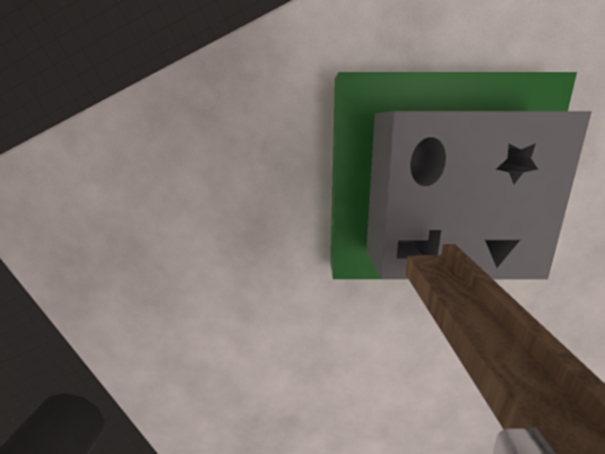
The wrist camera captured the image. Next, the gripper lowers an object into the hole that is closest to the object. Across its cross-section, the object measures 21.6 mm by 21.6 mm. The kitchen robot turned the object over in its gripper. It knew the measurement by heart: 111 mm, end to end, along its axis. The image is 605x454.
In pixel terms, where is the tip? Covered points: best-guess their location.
(428, 264)
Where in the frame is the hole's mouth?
(417, 249)
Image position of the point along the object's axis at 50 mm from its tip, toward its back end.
(485, 335)
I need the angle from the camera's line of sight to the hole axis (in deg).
27°
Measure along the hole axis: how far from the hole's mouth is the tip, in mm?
19 mm
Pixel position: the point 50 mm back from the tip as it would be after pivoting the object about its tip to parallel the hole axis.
(479, 323)
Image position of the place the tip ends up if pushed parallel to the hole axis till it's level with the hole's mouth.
(416, 250)
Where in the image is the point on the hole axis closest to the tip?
(430, 263)
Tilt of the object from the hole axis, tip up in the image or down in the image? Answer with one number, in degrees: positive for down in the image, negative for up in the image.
-5
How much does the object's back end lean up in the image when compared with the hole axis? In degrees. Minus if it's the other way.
-5
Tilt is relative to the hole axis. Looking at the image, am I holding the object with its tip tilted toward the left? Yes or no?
Yes
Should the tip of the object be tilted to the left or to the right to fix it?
The tip should be tilted to the right.
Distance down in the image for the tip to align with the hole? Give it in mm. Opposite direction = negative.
-1
